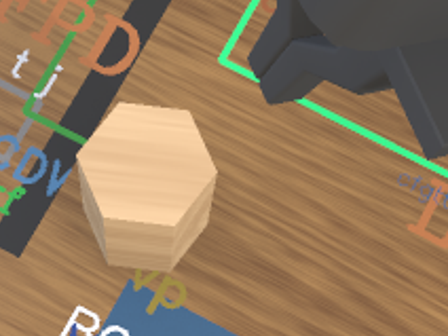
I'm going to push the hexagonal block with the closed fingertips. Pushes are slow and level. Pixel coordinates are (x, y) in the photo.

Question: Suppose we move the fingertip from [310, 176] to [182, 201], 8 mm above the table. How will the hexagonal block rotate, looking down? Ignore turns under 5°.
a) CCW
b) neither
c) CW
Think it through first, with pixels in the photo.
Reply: In the photo, it goes mostly left.
The center of mass is at [145, 192]. Projected to the push's height, it's at [145, 208].
The push's line passes through the center of mass.
Pushing left, through the center of mass, slides it with almost no turn.
Answer: b
